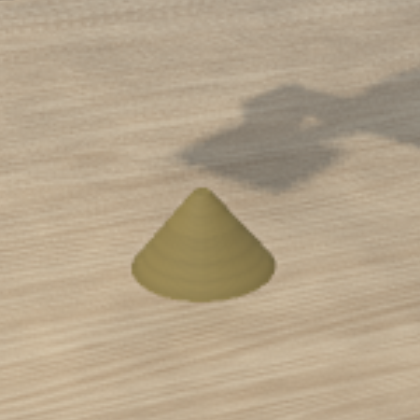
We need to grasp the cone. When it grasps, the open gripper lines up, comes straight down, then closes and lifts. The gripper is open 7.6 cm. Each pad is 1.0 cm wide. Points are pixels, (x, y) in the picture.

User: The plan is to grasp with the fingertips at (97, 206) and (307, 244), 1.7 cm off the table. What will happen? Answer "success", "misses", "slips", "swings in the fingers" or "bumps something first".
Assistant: slips
